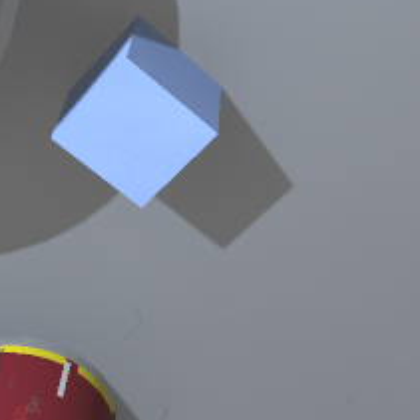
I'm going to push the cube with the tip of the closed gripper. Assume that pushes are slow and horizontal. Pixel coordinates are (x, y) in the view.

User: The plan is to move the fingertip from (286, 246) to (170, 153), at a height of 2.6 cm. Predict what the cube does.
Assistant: It slides along with almost no turn.
